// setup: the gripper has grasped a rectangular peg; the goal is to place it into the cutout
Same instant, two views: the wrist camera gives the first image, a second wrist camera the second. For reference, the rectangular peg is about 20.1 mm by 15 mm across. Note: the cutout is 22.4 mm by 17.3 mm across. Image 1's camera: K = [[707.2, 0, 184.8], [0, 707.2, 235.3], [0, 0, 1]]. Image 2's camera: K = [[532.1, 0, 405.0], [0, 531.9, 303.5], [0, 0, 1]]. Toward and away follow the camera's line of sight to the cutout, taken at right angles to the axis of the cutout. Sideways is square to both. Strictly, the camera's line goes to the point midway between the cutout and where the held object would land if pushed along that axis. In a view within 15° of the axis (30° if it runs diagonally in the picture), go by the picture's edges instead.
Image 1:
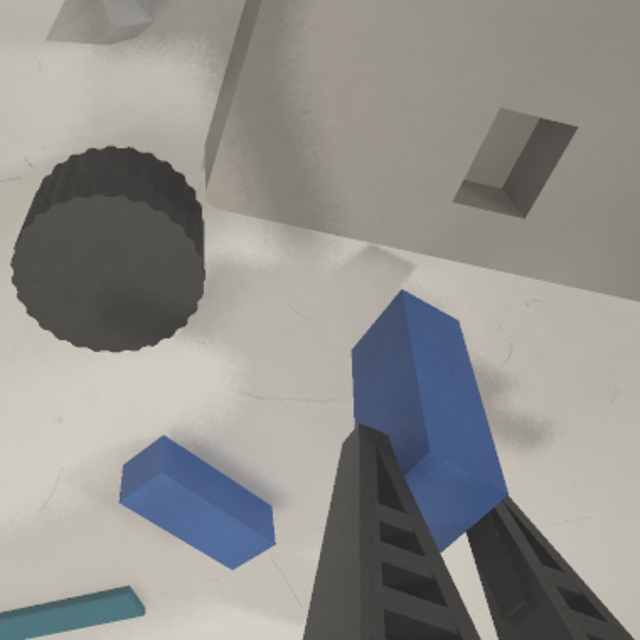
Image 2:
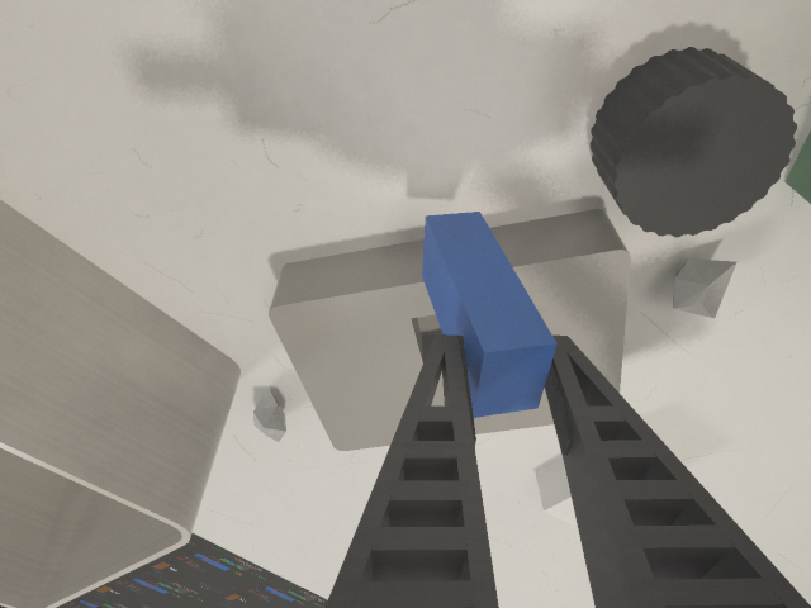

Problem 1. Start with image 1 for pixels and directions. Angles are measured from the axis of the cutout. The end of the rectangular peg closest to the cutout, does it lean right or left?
It leans right.

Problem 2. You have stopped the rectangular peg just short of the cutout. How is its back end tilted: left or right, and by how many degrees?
Left, 5°

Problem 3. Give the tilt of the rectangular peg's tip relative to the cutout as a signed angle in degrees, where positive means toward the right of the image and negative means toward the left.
+5°

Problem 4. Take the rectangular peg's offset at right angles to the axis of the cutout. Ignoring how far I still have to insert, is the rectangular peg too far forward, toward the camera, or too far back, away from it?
It's too far back.

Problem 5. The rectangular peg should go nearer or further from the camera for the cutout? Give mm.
Nearer, 22.6 mm.

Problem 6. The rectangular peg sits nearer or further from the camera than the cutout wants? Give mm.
Further, 22.6 mm.

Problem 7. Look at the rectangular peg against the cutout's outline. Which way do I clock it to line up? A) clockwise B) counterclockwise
B

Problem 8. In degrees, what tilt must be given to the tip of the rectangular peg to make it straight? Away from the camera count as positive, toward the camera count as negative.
-10°

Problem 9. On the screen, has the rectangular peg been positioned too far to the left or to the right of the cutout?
It has been positioned too far to the left.

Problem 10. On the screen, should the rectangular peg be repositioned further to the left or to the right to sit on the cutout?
It should be repositioned further to the right.

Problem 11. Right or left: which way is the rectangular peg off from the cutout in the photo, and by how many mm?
Left, 37.4 mm
